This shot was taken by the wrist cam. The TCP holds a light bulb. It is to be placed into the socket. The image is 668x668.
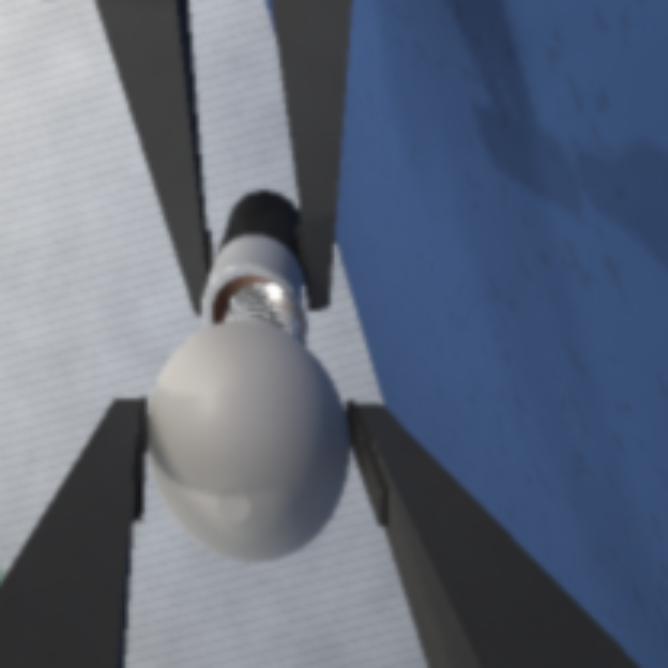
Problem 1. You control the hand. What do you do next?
Shift the light bulb 2.8 mm left and 3.4 mm farther from the camera. Then guide it straight in.
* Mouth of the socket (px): [251, 316]
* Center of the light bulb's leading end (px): [267, 321]
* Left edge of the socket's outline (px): [211, 307]
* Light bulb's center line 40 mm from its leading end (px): [237, 485]
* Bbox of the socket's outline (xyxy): [211, 275, 293, 358]
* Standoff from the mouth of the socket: 7.7 mm
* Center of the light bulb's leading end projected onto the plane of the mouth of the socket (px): [269, 301]
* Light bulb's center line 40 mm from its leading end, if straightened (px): [249, 478]
